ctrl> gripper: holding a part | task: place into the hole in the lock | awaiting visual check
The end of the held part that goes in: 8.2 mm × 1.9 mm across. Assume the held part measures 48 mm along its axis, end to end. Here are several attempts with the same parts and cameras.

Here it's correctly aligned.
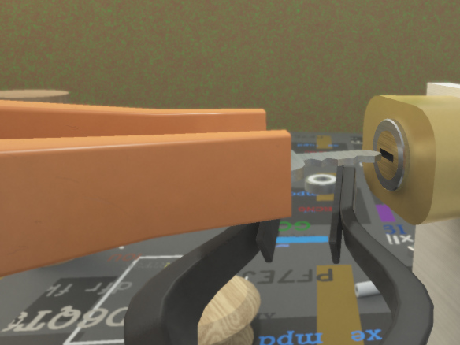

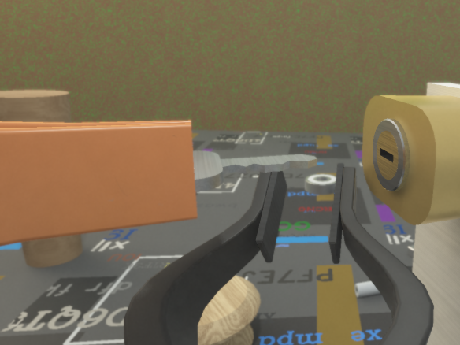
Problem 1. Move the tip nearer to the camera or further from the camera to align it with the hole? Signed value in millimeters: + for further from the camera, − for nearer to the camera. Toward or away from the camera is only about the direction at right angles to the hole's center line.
0.0

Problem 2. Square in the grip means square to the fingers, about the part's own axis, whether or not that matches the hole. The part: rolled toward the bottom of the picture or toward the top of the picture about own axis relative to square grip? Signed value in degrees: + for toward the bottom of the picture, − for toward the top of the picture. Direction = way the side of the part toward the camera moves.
9

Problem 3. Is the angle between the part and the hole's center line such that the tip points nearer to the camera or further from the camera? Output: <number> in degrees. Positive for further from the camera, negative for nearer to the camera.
0

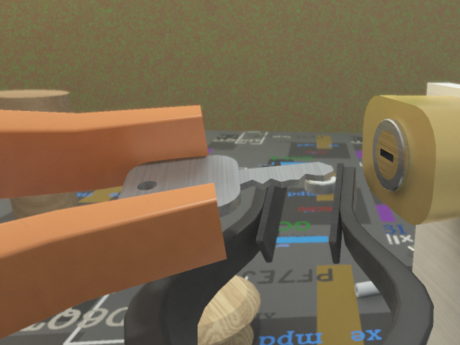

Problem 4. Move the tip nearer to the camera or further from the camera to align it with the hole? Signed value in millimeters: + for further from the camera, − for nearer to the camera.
1.5

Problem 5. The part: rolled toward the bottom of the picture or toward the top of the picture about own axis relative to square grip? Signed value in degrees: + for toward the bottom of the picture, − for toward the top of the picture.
-11

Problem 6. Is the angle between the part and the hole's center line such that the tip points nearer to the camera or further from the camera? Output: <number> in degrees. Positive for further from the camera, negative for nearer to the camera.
-5

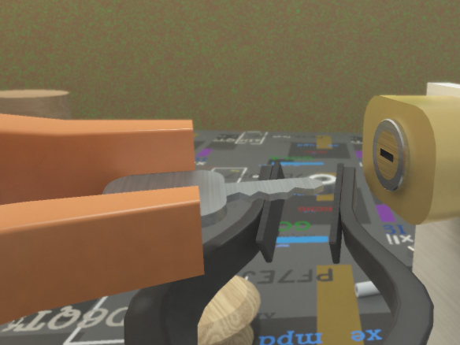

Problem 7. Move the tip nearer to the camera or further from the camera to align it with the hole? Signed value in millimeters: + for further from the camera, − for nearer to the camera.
2.8

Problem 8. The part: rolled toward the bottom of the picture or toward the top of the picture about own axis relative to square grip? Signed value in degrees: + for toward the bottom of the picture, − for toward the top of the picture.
-9

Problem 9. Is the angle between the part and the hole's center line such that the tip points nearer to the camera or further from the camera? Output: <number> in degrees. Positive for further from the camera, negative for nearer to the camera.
-2
